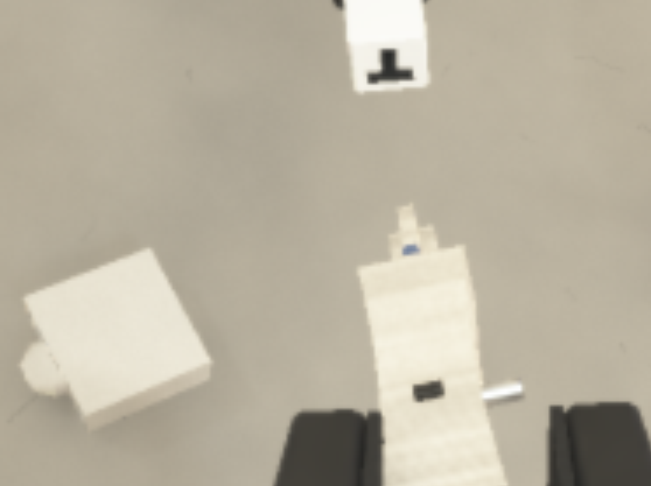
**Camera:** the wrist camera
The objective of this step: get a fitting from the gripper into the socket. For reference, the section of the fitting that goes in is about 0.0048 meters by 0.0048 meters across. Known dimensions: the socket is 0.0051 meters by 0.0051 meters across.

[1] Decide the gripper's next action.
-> Swing the fitting's rear end 20.0 deg away from the viewer, pivoting on its leading end. Turn it 7.4 deg clockwise, as seen from its rear end. Shift the fitting 3.6 mm toward the viewer. Then push it straight in.
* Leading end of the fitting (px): [409, 224]
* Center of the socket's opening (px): [389, 65]
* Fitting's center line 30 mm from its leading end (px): [437, 425]
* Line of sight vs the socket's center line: 48.8 deg
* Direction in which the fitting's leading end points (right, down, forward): [-0.12, -0.74, 0.66]
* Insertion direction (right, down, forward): [-0.11, -0.93, 0.36]
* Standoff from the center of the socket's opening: 18.0 mm
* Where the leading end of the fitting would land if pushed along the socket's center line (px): [395, 88]
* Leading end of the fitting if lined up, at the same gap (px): [403, 204]
